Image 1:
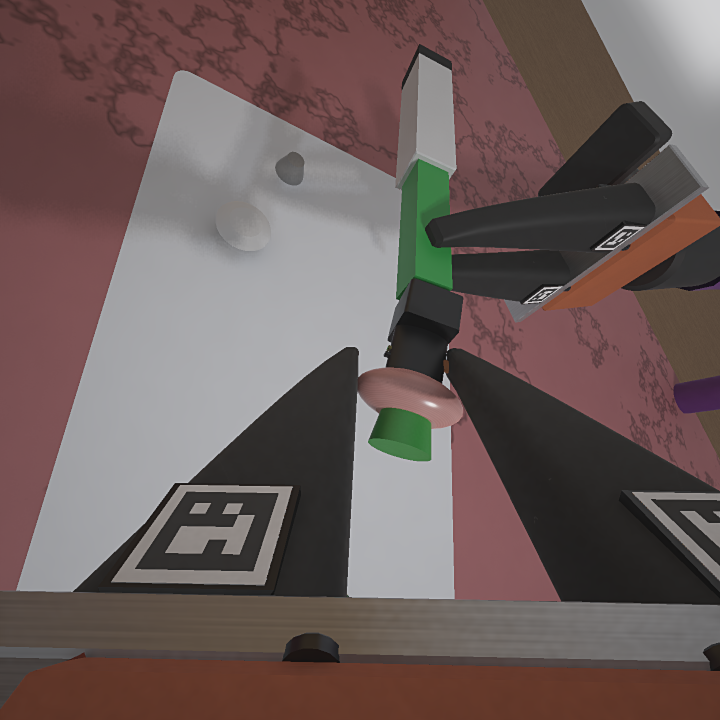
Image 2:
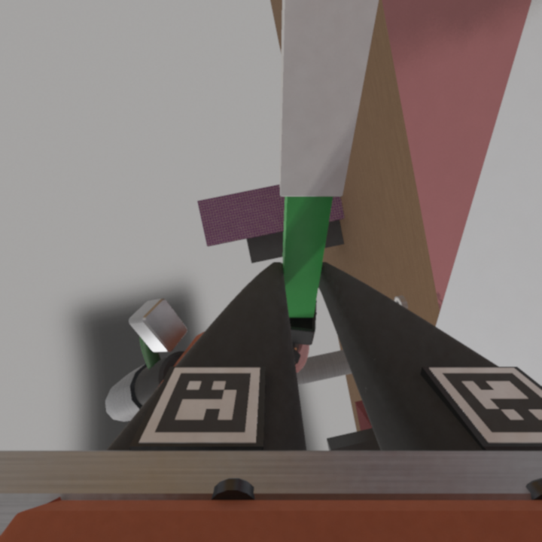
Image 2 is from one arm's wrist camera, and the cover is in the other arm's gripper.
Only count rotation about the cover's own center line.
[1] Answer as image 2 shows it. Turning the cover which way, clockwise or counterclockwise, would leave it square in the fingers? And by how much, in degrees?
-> 15.0 degrees clockwise
